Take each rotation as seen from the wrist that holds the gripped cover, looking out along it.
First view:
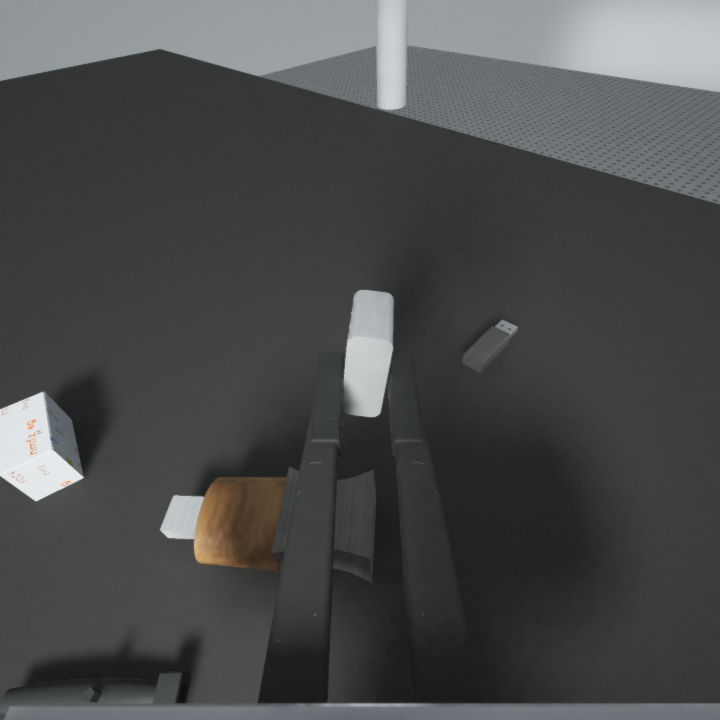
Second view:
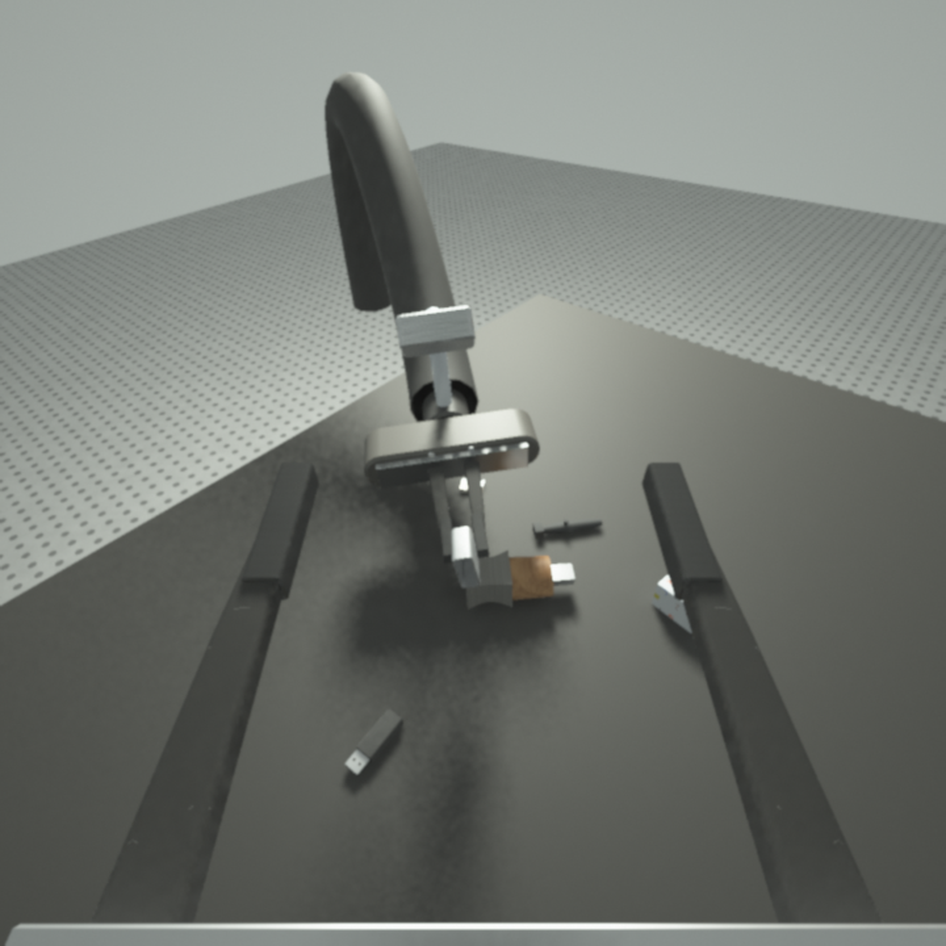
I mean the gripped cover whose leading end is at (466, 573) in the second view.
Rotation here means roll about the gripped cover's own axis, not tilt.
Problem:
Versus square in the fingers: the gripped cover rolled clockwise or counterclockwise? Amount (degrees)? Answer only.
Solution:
clockwise, 5 degrees
